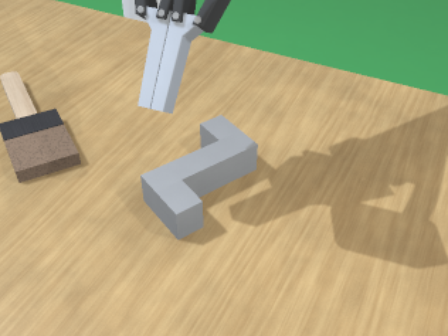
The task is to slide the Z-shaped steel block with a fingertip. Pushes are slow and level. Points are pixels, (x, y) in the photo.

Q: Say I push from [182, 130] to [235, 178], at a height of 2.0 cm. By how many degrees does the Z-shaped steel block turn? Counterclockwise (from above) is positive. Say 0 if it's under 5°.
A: -47
